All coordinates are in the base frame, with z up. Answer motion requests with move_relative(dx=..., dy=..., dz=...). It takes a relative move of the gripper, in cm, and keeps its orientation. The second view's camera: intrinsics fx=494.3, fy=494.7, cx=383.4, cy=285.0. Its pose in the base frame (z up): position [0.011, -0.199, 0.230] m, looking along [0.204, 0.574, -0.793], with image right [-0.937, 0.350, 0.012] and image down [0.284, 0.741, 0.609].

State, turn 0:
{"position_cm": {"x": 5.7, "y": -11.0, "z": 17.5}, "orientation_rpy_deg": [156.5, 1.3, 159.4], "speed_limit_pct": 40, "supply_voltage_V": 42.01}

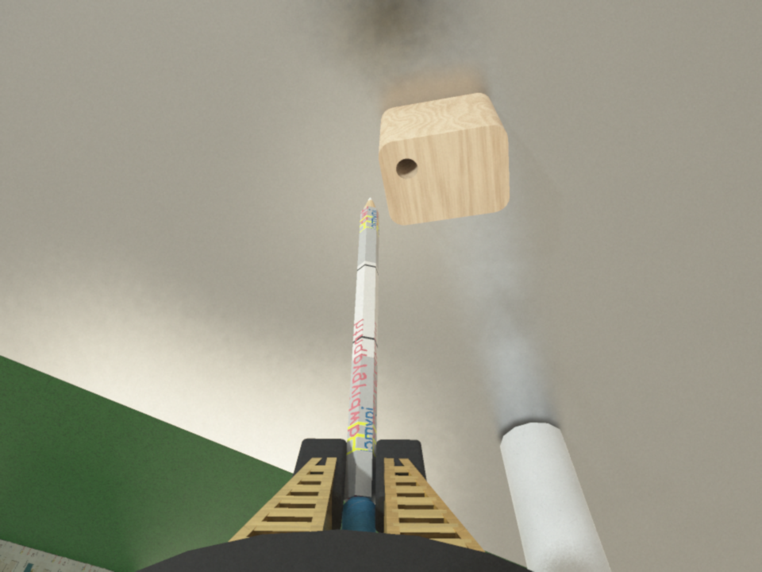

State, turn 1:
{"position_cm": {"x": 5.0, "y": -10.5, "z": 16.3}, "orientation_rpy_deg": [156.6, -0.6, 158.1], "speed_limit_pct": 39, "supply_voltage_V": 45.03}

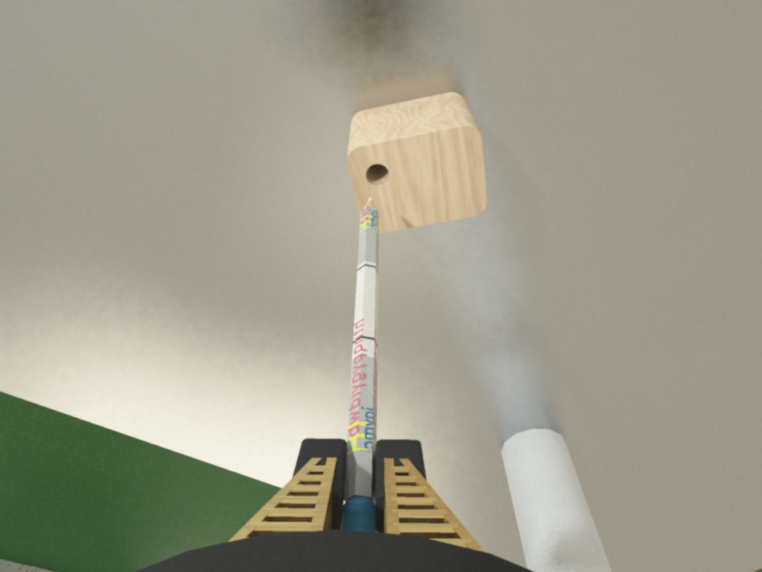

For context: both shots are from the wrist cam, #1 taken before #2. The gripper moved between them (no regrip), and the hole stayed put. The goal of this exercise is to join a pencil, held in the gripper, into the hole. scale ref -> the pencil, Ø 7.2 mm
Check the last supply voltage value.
45.03 V
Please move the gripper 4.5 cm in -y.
move_relative(dx=0.0, dy=-4.5, dz=0.0)
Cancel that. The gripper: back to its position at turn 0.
move_relative(dx=0.7, dy=-0.5, dz=1.2)
